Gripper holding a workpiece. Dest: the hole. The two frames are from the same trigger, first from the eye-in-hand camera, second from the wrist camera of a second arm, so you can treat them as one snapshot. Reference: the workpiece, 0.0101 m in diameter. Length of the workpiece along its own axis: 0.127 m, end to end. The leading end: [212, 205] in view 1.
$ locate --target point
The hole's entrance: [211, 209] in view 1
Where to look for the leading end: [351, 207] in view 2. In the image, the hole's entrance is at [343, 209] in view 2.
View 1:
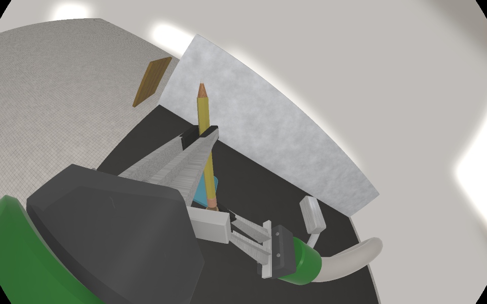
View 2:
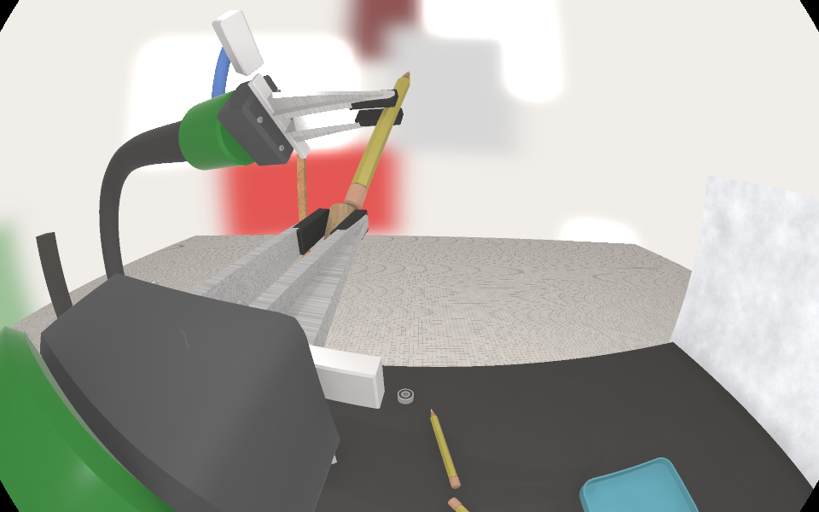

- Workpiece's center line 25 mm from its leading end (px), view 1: [209, 186]
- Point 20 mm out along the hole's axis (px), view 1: [208, 196]
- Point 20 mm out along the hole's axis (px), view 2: [349, 179]
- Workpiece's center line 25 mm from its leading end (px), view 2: [366, 169]
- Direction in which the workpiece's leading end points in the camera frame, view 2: [-0.24, 0.91, -0.33]
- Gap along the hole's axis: 1.7 mm
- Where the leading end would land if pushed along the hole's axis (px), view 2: [351, 209]
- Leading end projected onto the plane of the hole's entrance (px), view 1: [212, 206]
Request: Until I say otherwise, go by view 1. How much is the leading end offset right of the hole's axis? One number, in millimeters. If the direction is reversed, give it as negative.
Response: +1.6
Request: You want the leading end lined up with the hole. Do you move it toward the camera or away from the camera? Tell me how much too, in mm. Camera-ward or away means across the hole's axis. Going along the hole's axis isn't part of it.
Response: 4.2 mm toward
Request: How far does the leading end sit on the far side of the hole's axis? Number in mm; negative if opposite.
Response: +4.2
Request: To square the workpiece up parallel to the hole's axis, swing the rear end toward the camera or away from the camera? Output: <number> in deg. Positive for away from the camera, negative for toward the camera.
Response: -9
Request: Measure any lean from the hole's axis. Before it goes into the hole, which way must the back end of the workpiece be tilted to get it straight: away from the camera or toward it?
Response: The back end must be tilted 9° toward the camera.
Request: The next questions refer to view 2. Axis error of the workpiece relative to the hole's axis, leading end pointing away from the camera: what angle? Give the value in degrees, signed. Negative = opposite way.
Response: +4
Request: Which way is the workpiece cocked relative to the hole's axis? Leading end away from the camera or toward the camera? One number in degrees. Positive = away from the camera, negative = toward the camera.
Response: +4
